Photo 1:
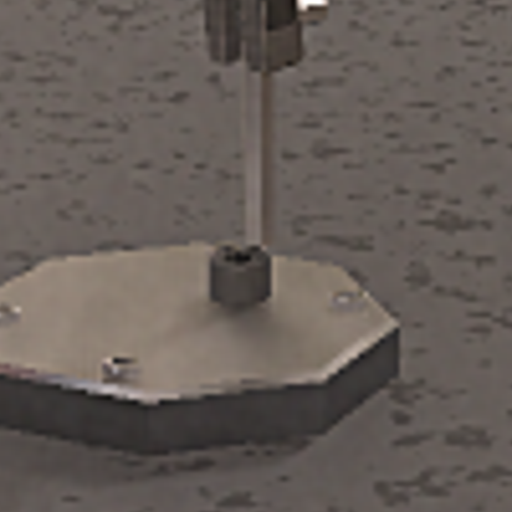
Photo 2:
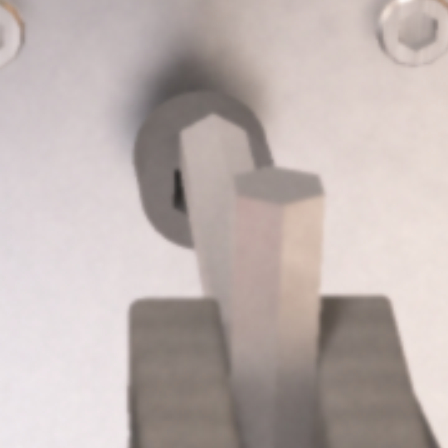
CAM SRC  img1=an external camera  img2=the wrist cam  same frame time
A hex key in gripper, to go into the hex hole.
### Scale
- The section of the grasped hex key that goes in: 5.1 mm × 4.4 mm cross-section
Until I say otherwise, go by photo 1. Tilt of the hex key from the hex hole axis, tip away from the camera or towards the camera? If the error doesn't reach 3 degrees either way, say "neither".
neither

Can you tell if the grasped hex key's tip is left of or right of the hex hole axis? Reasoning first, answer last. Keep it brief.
Tip at (257, 244), hex hole at (239, 257)
Gap along the axis ≈ 1.3 mm
Pushed straight in, it lands at (257, 252)
Its miss has a component of 18.1 px right
Scale that way ≈ 6.4 px/mm
Offset = 18.1 / 6.4 = 2.8 mm
So: right

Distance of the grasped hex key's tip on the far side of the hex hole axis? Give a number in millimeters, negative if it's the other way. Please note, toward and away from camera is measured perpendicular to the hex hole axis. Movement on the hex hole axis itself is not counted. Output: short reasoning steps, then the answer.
Photo 1: tip at (257, 244), hex hole at (239, 257)
Photo 2: tip at (212, 146), hex hole at (209, 188)
Let g be the gap along the axis, d the offset away from photo 1's camera, and s the offset to the right in photo 1
s ≈ 2.8 mm
In photo 1 it looks 2.0 mm out along the axis: 0.95 g + 0.32 d = 2.0
In photo 2 it looks -2.7 mm out along the axis: 0.42 g - 0.74 d - 0.53 s = -2.7
Solving: g = 1.3 mm, d = 2.4 mm
So: 2.4
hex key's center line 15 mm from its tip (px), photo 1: (258, 151)
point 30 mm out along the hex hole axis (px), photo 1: (240, 70)
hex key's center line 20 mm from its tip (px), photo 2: (239, 273)
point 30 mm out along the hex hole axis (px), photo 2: (263, 405)
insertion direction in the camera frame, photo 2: [-0.03, -0.47, 0.88]
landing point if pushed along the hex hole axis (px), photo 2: (210, 139)
